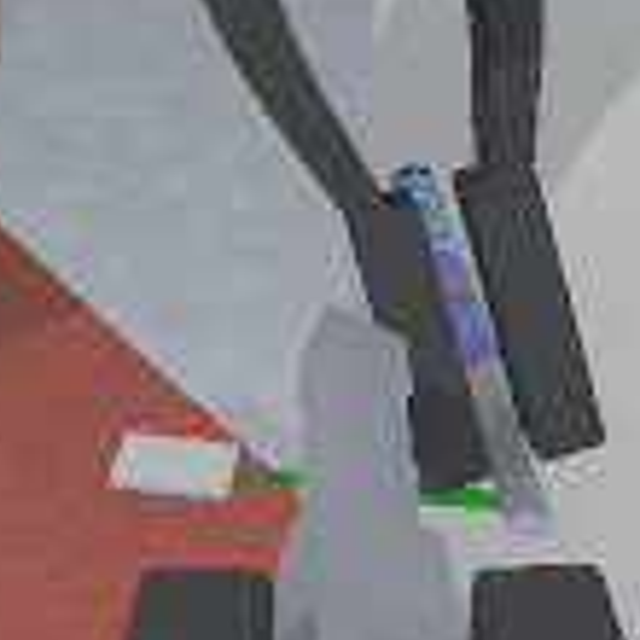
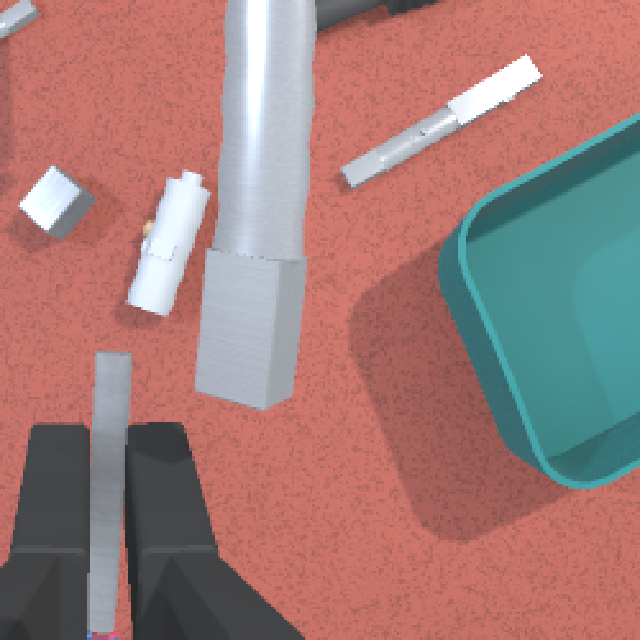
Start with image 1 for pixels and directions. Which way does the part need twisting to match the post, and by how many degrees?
Counterclockwise, 27°

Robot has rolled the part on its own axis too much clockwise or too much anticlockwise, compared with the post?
clockwise

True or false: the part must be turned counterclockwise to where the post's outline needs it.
True

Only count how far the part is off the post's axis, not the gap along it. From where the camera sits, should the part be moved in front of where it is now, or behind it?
behind

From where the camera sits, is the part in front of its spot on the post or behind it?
in front

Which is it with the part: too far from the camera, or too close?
Too close to the camera, 27.9 mm.

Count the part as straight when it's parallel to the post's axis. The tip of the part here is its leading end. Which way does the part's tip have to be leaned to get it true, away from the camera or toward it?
Toward

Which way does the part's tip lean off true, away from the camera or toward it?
Away

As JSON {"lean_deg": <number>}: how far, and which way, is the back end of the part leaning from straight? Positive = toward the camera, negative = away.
{"lean_deg": 5}

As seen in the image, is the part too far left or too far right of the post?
Too far left

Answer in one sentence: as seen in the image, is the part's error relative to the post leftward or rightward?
Its error is leftward.

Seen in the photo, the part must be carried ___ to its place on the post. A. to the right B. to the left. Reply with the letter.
A
